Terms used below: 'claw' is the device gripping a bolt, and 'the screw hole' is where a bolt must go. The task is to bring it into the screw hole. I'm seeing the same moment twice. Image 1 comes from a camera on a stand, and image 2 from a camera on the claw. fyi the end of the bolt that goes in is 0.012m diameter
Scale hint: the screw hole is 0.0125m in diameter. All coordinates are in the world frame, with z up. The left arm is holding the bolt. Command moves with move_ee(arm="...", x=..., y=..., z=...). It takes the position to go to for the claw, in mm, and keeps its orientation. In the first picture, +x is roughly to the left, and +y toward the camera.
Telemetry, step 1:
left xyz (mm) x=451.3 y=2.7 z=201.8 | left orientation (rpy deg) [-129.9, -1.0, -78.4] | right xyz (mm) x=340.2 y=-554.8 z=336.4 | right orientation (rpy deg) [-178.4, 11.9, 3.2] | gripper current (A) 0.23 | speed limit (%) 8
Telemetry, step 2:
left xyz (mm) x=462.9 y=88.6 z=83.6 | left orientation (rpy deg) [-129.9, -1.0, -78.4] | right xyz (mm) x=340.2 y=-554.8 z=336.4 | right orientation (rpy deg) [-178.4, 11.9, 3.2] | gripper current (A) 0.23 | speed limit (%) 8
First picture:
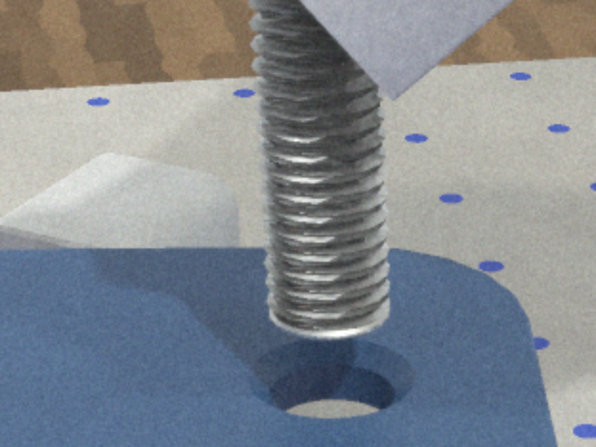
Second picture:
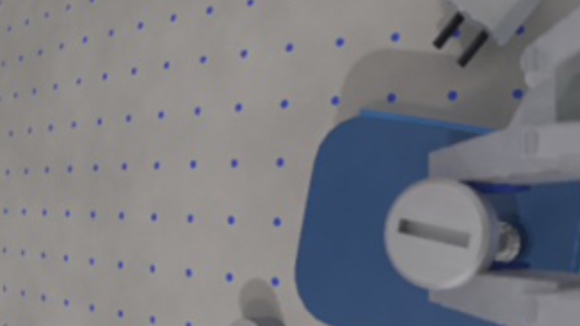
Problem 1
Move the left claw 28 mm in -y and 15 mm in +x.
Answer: move_ee(arm="left", x=477.9, y=60.6, z=83.6)
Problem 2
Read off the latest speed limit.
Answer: 8%
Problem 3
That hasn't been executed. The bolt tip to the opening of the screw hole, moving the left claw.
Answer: move_ee(arm="left", x=462.8, y=87.6, z=76.5)
